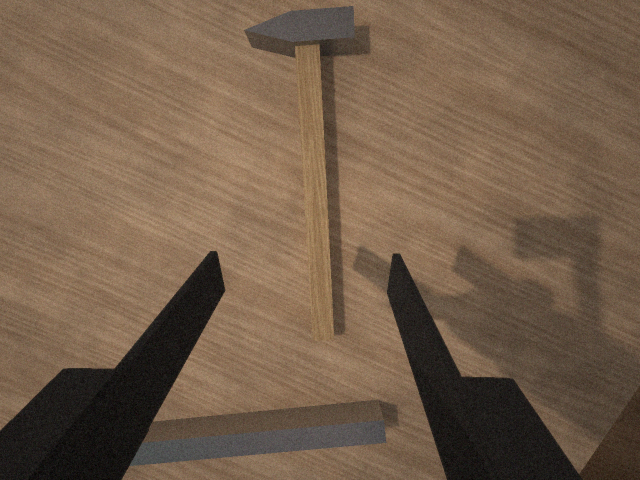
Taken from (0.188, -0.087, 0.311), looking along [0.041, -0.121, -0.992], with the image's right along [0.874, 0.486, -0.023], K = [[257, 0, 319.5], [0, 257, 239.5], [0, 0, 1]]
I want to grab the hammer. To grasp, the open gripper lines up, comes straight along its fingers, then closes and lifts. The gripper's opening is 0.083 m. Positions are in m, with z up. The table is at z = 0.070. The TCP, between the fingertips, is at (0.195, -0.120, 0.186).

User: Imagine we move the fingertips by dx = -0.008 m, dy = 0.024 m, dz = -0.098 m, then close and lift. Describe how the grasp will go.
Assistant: It swings in the fingers, since they grip too far from its center of mass.

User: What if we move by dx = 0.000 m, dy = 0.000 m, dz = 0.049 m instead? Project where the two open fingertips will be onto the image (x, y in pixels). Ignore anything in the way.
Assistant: (159, 309) and (428, 313)

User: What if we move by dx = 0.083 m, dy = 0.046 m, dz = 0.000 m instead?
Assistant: (413, 272) and (585, 275)

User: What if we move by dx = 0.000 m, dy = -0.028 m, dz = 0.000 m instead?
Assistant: (197, 317) and (360, 320)

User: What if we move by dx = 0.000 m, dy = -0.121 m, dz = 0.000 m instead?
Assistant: (126, 456) and (274, 460)

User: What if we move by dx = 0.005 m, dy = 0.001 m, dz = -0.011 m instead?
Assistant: (239, 268) and (393, 270)

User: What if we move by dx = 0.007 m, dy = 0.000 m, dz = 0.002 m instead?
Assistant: (232, 278) and (402, 281)

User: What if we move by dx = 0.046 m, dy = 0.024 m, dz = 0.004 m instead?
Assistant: (325, 276) and (500, 279)

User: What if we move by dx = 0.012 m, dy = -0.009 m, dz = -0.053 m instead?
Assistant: (261, 271) and (379, 272)
